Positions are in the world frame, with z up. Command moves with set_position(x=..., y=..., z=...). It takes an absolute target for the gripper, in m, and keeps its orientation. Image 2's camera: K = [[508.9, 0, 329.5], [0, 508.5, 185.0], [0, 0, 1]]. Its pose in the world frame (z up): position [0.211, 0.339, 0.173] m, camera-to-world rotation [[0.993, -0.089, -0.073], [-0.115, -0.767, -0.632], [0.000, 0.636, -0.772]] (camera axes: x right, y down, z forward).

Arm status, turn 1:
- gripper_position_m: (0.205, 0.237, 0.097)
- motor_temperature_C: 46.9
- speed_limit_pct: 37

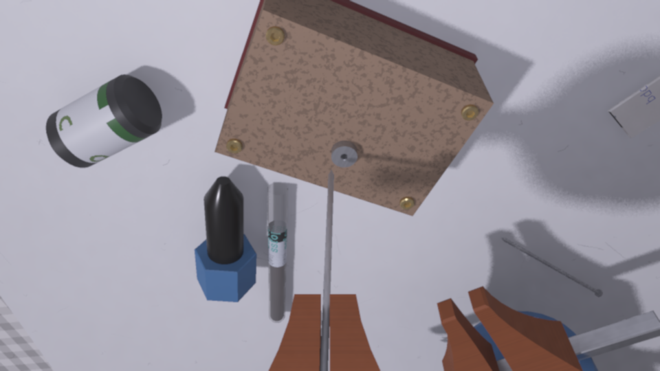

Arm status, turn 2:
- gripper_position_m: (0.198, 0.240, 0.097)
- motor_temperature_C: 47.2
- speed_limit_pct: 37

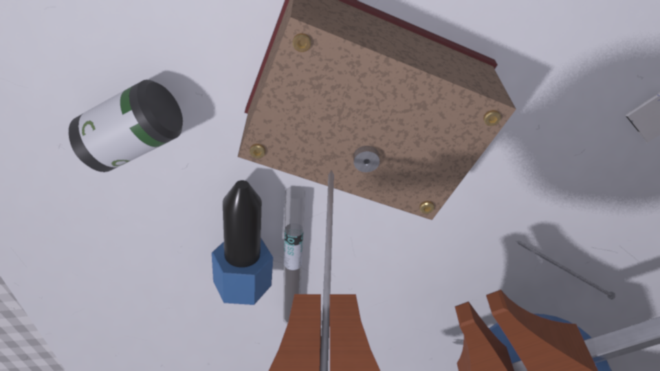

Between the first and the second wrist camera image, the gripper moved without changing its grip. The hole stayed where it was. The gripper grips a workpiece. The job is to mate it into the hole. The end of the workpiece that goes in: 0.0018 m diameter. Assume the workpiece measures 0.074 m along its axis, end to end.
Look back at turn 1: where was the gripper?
(0.205, 0.237, 0.097)
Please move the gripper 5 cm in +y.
set_position(x=0.198, y=0.290, z=0.097)
